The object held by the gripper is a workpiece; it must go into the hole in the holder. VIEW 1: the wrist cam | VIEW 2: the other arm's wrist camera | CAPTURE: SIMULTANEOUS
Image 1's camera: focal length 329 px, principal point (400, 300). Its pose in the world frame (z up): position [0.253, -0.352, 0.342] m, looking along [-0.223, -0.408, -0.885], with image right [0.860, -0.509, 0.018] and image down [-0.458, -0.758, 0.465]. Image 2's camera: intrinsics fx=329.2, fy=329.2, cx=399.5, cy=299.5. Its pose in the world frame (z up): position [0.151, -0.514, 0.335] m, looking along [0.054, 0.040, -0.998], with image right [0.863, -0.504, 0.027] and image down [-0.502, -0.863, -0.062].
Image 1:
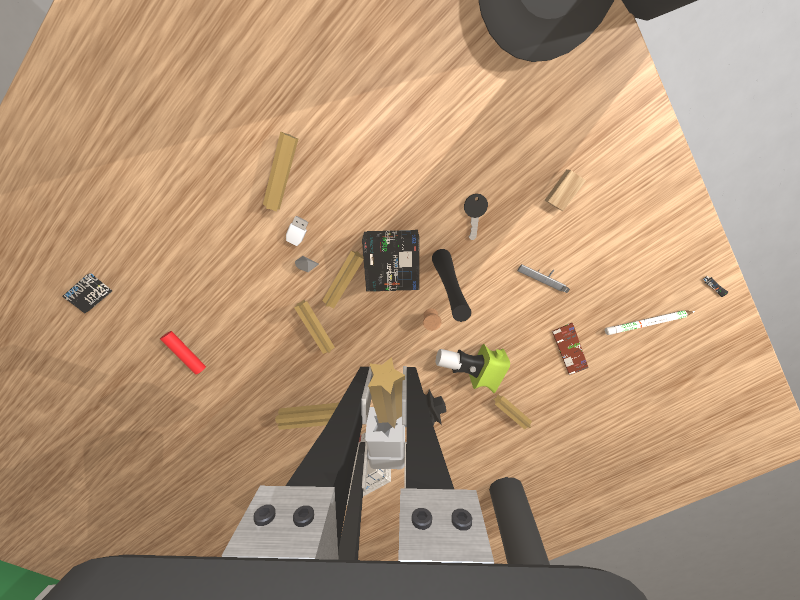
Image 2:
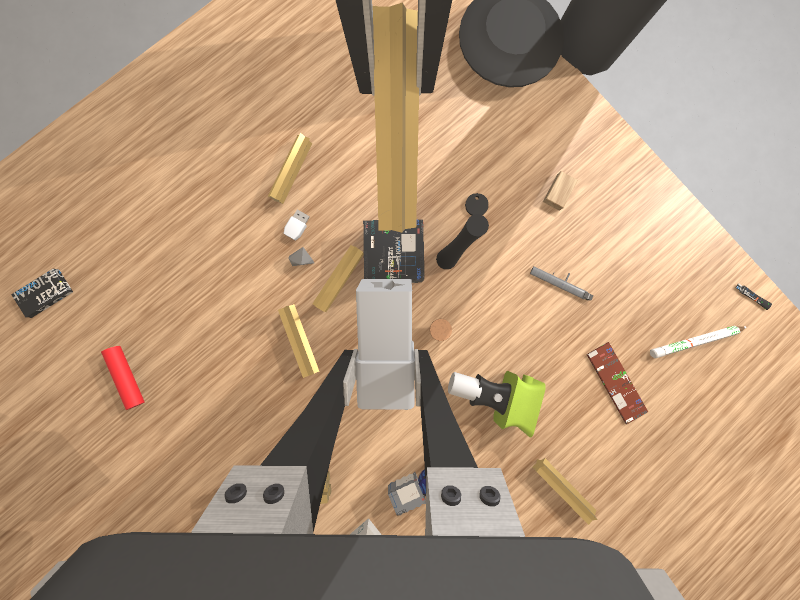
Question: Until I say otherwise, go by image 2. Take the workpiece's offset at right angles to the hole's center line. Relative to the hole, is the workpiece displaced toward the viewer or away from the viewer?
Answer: Toward the viewer
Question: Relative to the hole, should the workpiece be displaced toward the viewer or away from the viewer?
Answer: Away from the viewer
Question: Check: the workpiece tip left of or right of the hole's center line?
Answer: right
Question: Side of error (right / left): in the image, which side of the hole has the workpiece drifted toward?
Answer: Right
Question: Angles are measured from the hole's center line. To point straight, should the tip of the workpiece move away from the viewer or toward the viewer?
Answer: toward
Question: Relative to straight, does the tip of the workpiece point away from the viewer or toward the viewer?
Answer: away
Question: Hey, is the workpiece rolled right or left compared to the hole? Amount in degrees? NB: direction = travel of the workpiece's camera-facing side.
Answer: 0°
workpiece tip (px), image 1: (390, 414)
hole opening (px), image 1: (384, 423)
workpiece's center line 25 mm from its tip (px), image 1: (389, 403)
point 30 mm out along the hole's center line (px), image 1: (382, 404)
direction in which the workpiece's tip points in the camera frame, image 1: [0.01, 0.53, 0.85]
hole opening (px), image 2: (385, 284)
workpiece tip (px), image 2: (395, 227)
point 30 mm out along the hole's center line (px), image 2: (384, 216)
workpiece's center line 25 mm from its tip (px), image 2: (395, 162)
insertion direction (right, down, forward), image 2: [0.00, 0.96, 0.29]
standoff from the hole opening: 25.8 mm
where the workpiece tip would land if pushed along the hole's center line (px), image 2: (396, 287)
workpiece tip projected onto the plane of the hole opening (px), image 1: (391, 430)
